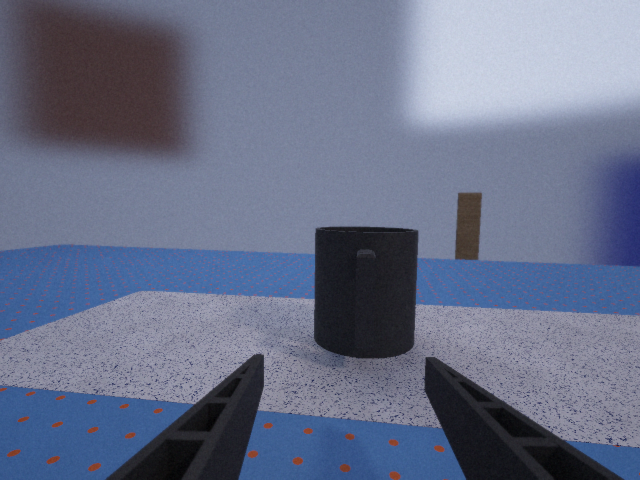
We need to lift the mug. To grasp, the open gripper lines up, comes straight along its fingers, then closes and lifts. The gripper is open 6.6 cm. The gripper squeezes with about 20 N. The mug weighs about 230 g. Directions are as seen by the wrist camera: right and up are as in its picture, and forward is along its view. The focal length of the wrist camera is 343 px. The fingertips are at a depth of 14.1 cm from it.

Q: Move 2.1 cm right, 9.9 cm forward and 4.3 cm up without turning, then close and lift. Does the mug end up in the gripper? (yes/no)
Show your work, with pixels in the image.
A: Open fingertips: (317, 254) and (412, 256)
Their height above the table: 7.5 cm
Way in: clear.
The fingers overlap it by 2.7 cm from their tips.
Width at the pads: 1.4 cm
Once gripped, the pads press on it head-on.
Weight: about 230 g
Center of mass: (364, 293)
The pads can hold that.
Answer: yes

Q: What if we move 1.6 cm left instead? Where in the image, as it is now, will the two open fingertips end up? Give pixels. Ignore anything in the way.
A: (226, 370) and (386, 373)

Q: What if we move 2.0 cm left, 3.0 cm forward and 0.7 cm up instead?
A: (233, 332) and (365, 335)

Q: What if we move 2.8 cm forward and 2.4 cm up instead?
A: (273, 300) and (407, 302)

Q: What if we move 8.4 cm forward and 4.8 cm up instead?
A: (284, 249) and (385, 250)

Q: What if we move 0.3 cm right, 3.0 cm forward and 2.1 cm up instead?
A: (280, 305) and (412, 307)

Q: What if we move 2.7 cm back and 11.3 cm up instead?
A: (250, 63) and (449, 65)

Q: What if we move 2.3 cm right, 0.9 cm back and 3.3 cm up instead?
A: (319, 294) and (492, 297)

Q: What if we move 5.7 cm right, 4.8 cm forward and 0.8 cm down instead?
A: (381, 351) and (501, 353)
